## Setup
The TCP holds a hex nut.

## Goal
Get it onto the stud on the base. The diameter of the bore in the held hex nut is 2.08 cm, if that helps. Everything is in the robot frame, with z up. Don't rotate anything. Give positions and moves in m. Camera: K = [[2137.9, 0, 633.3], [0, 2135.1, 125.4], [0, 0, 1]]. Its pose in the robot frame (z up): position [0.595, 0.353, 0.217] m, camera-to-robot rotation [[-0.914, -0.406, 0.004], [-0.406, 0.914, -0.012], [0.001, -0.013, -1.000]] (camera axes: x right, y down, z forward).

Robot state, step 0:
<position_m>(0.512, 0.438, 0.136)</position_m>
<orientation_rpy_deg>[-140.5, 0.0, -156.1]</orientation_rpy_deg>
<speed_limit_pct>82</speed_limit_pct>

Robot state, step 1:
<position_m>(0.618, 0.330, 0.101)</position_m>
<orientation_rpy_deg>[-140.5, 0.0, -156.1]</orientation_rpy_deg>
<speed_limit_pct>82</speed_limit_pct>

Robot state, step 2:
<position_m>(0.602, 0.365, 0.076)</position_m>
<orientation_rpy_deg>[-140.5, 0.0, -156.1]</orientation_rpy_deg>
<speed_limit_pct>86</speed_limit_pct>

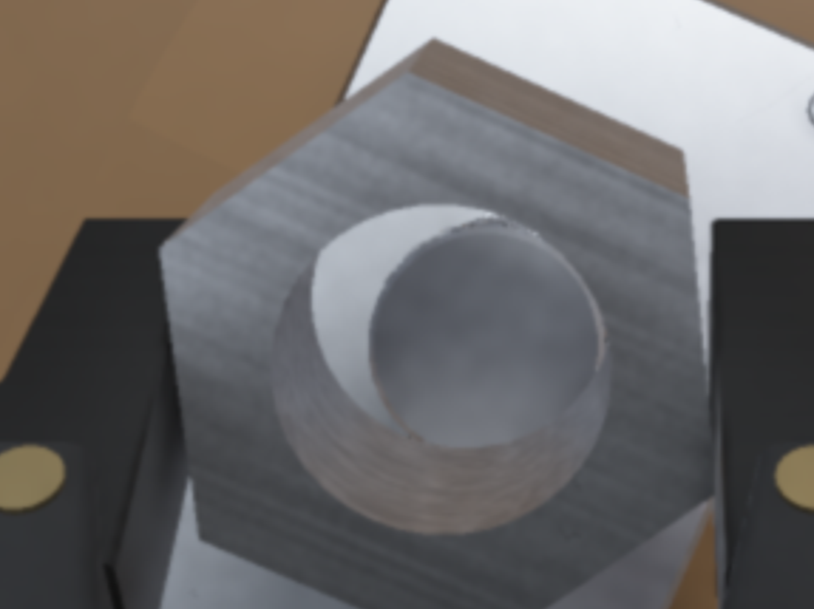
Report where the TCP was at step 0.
(0.512, 0.438, 0.136)

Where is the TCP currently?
(0.602, 0.365, 0.076)

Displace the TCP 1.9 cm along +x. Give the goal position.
(0.621, 0.365, 0.076)

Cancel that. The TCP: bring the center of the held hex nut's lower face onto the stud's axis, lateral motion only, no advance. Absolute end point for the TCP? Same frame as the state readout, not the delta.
(0.600, 0.370, 0.076)

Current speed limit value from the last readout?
86%
